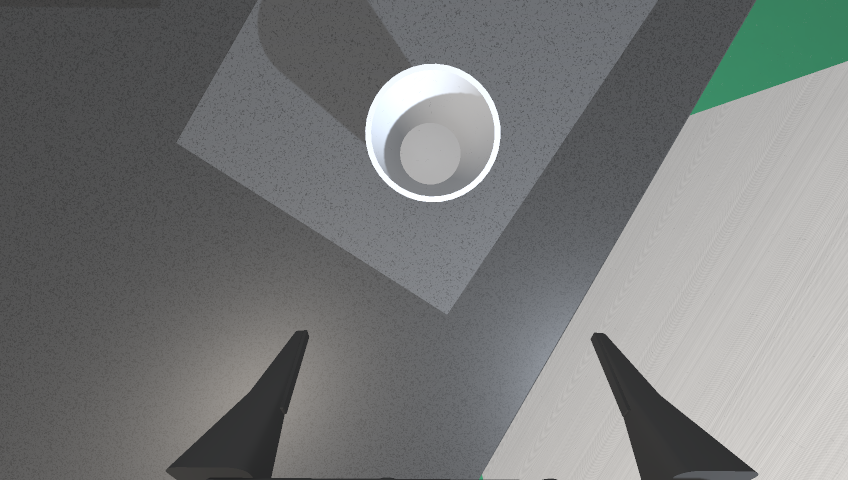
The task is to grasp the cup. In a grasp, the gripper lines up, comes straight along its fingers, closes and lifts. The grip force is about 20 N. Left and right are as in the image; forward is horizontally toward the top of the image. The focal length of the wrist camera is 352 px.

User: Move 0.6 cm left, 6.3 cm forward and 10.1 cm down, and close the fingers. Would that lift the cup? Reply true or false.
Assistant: false
